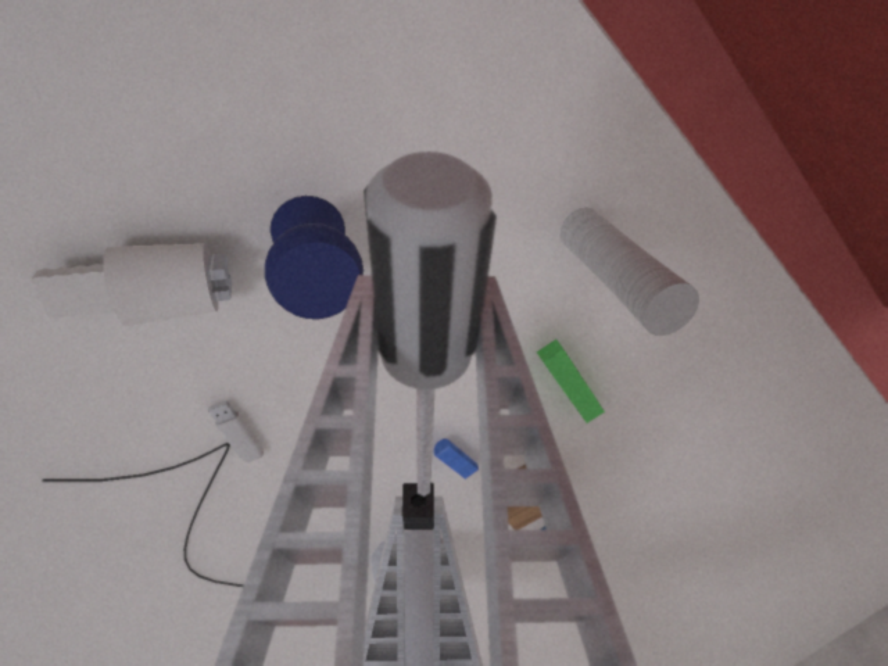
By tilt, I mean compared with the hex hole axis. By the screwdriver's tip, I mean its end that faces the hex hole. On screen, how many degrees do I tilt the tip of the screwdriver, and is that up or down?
6°, up
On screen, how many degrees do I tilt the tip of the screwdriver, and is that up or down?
6°, up
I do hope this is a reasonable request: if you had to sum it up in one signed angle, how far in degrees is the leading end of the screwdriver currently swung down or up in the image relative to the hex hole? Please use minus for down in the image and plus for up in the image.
-6°
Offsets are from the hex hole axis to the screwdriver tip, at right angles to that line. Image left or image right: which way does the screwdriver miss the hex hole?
Image right
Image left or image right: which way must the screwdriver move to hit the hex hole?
Image left
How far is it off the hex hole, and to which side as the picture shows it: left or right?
2 mm to the right
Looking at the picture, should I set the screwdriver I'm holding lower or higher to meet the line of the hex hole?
higher
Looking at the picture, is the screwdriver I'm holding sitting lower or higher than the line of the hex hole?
lower
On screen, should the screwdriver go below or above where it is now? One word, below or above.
above
